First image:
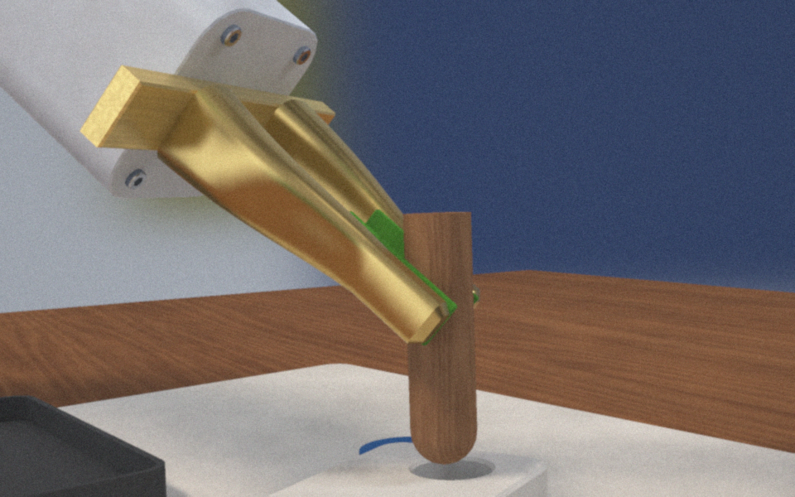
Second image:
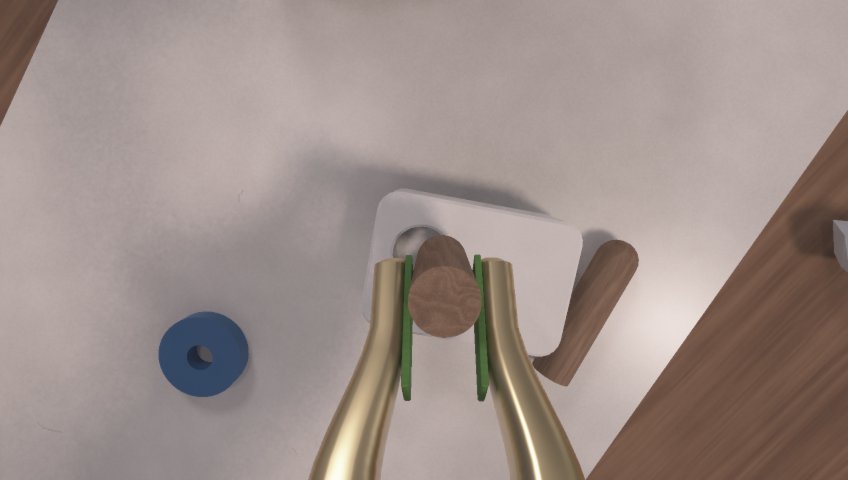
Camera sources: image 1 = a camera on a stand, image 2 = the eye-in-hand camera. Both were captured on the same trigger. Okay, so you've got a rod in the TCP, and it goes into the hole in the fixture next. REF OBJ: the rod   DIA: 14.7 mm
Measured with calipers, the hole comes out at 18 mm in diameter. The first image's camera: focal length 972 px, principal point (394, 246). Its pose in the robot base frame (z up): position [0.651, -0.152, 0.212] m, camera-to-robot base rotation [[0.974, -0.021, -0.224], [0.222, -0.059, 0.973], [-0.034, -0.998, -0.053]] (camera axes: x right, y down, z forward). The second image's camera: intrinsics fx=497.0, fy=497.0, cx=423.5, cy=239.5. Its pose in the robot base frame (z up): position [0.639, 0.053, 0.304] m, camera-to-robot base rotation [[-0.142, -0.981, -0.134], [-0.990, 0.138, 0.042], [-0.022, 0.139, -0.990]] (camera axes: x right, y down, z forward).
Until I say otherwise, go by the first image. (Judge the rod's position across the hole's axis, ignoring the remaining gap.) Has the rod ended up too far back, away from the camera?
No
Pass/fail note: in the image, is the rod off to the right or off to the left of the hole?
Off to the left
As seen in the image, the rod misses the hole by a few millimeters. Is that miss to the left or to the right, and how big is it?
To the left, 1.6 mm
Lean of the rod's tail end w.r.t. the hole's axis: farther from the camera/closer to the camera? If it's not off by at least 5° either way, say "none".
none
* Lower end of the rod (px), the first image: (444, 462)
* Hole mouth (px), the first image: (452, 467)
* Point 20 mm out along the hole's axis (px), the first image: (449, 379)
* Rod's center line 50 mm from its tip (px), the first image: (437, 234)
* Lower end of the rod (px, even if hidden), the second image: (441, 255)
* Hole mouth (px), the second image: (421, 255)
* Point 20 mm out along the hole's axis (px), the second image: (419, 267)
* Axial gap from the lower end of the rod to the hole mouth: 2.8 mm
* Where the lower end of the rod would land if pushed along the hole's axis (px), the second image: (441, 254)
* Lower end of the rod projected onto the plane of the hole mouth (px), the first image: (445, 475)
